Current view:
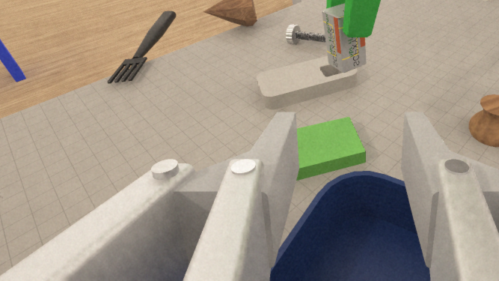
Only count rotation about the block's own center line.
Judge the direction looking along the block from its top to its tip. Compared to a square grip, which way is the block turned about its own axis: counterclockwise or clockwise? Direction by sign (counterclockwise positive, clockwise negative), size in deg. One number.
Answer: 12
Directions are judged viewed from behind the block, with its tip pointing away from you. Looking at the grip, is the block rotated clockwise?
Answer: No
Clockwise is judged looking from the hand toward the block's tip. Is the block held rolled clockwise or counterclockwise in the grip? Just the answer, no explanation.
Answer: Counterclockwise
